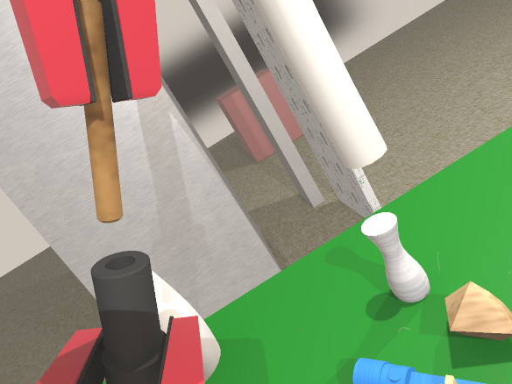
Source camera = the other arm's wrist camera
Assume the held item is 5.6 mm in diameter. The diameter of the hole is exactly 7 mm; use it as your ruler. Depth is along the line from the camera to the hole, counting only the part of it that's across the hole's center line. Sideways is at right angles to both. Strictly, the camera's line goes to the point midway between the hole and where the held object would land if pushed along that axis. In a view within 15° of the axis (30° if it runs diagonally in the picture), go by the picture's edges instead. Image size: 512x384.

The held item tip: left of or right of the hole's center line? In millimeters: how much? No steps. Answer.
1 mm left

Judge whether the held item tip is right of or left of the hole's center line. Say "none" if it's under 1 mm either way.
none

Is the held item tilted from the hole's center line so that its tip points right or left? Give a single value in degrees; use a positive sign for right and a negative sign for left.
-4

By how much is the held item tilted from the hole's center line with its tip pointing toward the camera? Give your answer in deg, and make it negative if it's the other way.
1

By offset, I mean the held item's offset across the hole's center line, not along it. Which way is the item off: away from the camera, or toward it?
toward

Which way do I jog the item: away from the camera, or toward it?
away
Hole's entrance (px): (120, 262)
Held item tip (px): (110, 220)
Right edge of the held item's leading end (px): (119, 218)
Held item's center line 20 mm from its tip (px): (100, 131)
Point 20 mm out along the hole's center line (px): (106, 181)
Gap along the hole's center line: 11 mm
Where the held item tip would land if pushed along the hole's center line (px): (118, 265)
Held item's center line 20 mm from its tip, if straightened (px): (94, 132)
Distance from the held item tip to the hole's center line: 1 mm
